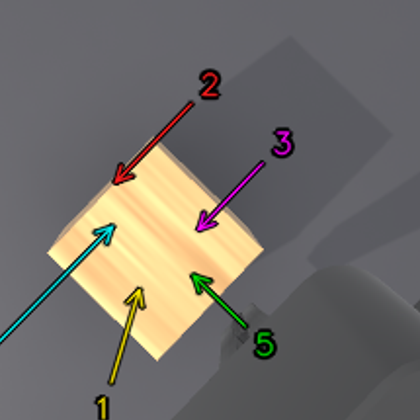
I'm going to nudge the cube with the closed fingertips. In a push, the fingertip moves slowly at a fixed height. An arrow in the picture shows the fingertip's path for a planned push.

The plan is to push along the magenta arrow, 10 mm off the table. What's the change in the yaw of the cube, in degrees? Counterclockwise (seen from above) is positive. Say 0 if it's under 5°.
-12
